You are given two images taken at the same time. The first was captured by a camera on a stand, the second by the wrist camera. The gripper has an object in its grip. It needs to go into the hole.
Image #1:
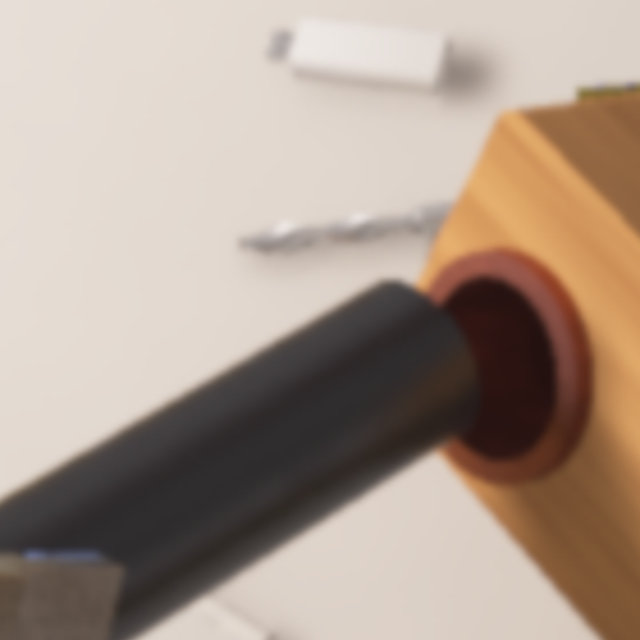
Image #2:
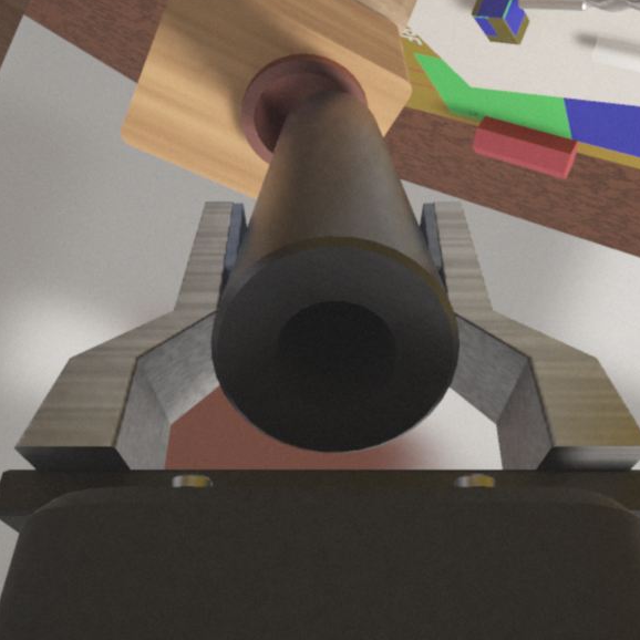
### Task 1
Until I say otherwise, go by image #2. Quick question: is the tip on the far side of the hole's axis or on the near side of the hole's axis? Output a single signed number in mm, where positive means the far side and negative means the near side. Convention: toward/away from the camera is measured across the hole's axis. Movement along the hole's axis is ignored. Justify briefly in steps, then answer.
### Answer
Image #2: tip at x=330, y=140, hole at x=305, y=121
Image #1: tip at x=417, y=359, hole at x=492, y=368
Let g be the gap along the axis, d the offset away from image #2's camera, and s the offset to the right in image #2
s ≈ 8.6 mm
In image #2 it looks 5.4 mm out along the axis: 0.47 g + 0.88 d - 0.04 s = 5.4
In image #1 it looks 12.7 mm out along the axis: 0.73 g - 0.28 d + 0.63 s = 12.7
Solving: g = 10.4 mm, d = 1.0 mm
Answer: 1.0

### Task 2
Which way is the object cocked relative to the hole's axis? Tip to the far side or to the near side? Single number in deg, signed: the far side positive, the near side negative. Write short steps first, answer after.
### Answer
If it were straight, the object would be seen about 29° from end-on
It's seen about 12° from end-on
Its rear end leans 29 - 12 = 17° to the near side, so its tip points to the far side
Answer: 17

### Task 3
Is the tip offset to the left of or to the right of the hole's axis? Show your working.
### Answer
Tip at x=330, y=140, hole at x=305, y=121
Gap along the axis ≈ 10.4 mm
Pushed straight in, it lands at x=330, y=125
Its miss has a component of 26.0 px right
Scale that way ≈ 3.04 px/mm
Offset = 26.0 / 3.04 = 8.6 mm
Answer: Right
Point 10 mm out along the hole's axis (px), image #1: x=451, y=376
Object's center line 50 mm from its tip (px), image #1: x=202, y=488
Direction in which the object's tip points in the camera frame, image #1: [0.64, -0.31, 0.70]
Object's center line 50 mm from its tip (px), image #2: x=331, y=183
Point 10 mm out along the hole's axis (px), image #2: x=303, y=136
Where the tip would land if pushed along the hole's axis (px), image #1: x=459, y=350

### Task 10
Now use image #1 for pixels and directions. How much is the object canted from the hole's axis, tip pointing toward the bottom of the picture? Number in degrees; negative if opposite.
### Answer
-16

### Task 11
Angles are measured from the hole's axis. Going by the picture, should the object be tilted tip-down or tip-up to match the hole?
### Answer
tip-down
